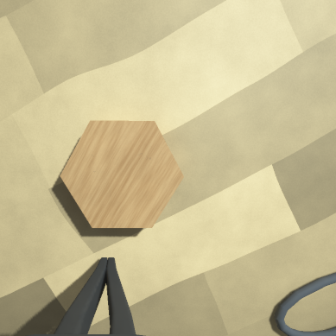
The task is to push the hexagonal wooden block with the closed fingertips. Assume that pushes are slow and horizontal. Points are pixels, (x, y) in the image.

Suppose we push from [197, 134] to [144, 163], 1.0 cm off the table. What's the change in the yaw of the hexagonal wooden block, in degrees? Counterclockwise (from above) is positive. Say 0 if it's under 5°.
0
